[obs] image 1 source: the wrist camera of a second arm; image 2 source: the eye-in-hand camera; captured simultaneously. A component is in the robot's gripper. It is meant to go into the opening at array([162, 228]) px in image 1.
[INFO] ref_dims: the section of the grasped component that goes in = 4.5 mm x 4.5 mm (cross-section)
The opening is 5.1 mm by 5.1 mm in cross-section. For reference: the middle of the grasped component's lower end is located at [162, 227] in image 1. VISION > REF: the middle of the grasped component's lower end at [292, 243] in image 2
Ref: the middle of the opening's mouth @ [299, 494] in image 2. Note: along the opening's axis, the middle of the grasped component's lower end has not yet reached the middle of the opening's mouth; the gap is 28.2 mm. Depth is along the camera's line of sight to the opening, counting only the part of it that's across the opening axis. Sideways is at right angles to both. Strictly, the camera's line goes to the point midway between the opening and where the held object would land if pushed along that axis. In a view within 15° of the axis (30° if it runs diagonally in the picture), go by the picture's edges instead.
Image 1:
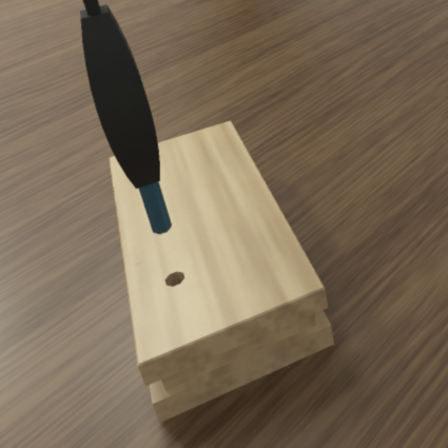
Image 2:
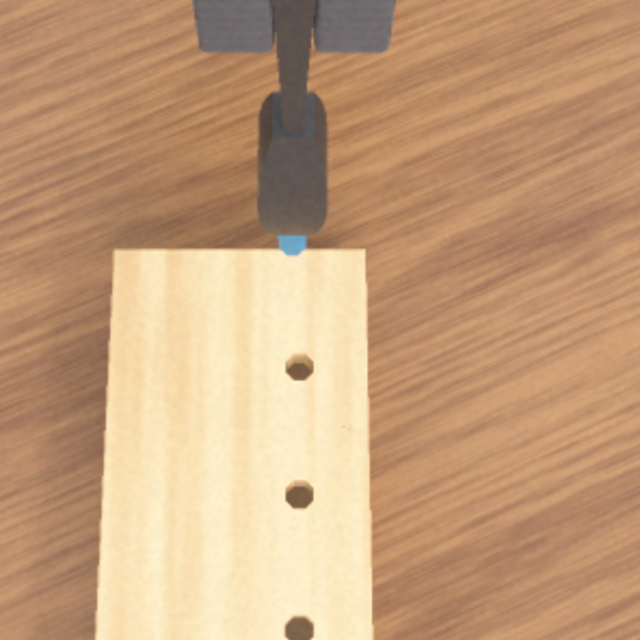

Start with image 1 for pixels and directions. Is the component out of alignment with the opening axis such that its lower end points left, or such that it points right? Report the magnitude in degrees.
0°
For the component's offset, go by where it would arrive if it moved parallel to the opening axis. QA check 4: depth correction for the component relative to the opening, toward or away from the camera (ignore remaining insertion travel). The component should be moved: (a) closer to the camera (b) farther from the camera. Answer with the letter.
b
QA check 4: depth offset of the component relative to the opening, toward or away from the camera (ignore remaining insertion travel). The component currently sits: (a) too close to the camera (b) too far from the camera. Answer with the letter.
a
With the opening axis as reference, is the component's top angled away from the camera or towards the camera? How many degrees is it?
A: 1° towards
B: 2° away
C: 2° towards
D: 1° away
B
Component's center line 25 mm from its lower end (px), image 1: [133, 135]
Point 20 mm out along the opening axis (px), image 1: [145, 175]
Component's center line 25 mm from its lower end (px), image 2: [292, 191]
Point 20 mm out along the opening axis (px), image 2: [299, 474]
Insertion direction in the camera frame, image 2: [0.00, 0.33, 0.95]
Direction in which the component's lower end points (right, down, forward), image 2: [0.00, 0.30, 0.96]
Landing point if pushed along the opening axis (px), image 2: [292, 294]
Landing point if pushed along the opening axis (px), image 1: [188, 313]
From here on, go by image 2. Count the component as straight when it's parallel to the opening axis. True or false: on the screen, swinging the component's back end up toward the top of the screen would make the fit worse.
False
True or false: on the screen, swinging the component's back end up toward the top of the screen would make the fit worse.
False
